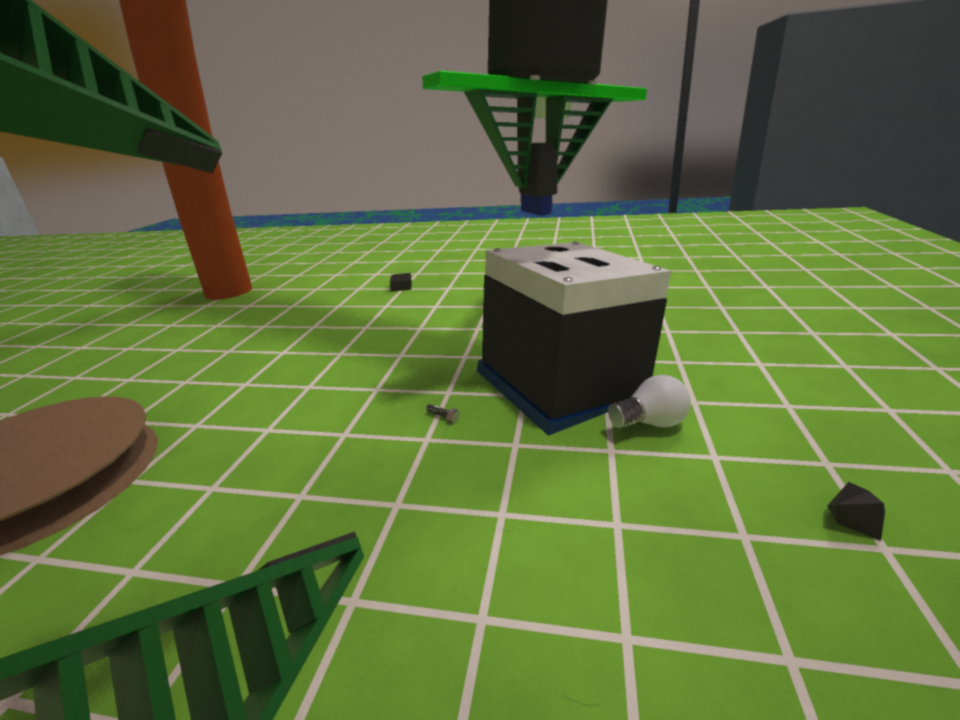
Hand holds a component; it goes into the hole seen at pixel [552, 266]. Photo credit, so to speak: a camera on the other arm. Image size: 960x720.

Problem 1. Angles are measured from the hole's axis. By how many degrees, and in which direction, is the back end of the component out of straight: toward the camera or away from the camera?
3°, toward the camera

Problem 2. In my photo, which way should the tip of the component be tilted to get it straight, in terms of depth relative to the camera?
Toward the camera

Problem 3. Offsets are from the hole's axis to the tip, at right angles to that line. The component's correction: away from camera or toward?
Toward the camera.

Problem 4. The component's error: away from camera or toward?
Away from the camera.

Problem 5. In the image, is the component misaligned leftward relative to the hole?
Yes

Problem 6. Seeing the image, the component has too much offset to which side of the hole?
The left

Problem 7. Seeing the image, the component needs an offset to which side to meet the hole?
The right

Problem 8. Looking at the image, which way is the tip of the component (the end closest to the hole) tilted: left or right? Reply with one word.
right

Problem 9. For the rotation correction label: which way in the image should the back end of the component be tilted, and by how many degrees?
Right, 4°
